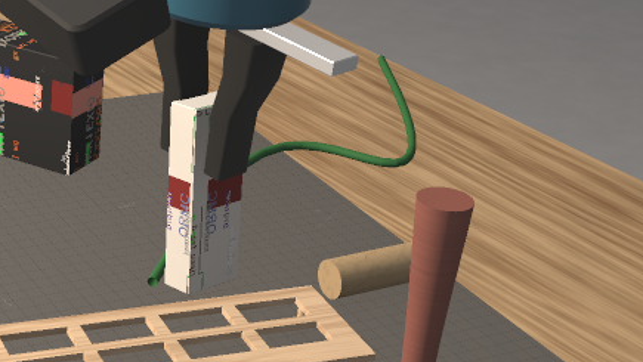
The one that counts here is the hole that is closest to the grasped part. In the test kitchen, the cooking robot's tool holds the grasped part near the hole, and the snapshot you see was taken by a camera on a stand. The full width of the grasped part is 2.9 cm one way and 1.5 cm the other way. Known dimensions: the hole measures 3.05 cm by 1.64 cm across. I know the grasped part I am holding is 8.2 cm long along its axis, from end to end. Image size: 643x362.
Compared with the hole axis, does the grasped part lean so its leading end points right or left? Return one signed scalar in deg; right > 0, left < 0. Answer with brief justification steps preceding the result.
Leading end at (200, 281)
50 mm back along its center line: (205, 172)
If it were straight, that would be at (210, 176)
The difference has a component of 4.9 px left
At about 2.38 px/mm, that's 4.9 / 2.38 = 2.1 mm
Its tail end leans asin(2.1 / 50) = 2° that way, so its leading end points right
So: 2
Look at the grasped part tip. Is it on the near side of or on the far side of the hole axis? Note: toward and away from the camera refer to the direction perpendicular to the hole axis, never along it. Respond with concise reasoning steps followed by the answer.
Leading end at (200, 281), hole at (197, 319)
Gap along the axis ≈ 17.1 mm
Pushed straight in, it lands at (197, 315)
Its miss has a component of 4.0 px to the far side
Scale that way ≈ 1.12 px/mm
Offset = 4.0 / 1.12 = 3.6 mm
So: Far side
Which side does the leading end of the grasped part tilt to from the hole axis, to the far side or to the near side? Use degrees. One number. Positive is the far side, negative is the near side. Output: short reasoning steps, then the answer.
Leading end at (200, 281)
50 mm back along its center line: (205, 172)
If it were straight, that would be at (210, 176)
The difference has a component of 4.1 px to the far side
At about 0.97 px/mm, that's 4.1 / 0.97 = 4.2 mm
Its tail end leans asin(4.2 / 50) = 5° that way, so its leading end points to the near side
So: -5
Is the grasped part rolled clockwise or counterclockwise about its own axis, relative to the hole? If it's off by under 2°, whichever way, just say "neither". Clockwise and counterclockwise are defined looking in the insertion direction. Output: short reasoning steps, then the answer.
Across its leading end, its midline runs from (177, 289) to (224, 273)
Matched to the hole, that would run from (170, 285) to (230, 277)
So it's rolled about 21° counterclockwise
So: Counterclockwise
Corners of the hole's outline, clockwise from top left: (158, 314), (222, 306), (236, 324), (171, 333)
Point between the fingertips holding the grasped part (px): (202, 159)
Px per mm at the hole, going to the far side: 1.1
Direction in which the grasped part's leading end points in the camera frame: [-0.02, 0.93, 0.37]
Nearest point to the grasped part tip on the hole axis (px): (200, 285)
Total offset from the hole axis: 3.5 mm
